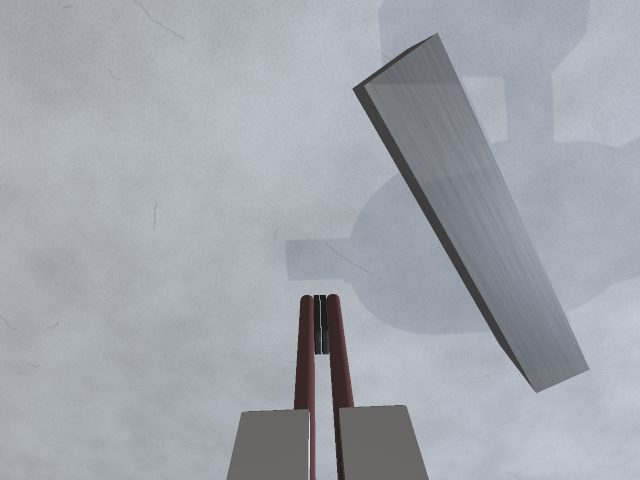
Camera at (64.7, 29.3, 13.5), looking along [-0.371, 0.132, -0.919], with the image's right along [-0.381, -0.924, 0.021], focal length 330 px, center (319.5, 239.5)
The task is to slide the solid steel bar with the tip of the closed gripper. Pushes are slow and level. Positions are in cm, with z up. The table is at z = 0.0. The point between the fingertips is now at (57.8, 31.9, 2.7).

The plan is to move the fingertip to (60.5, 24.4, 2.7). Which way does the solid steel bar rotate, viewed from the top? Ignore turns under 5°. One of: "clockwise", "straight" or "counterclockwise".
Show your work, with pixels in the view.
The push goes from (320, 305) to (499, 164).
In the view, it goes mostly right.
The center of mass is at (478, 237). Projected to the push's height, it's at (492, 249).
The push's line passes above the center of mass.
Pushing right, above the center of mass, turns it clockwise.
Answer: clockwise

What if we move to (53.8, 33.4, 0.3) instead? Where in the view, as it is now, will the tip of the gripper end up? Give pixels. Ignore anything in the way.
(321, 348)

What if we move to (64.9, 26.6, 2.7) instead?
(396, 54)

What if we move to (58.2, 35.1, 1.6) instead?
(244, 307)

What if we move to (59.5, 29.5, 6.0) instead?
(378, 298)

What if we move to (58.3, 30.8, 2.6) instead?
(340, 284)
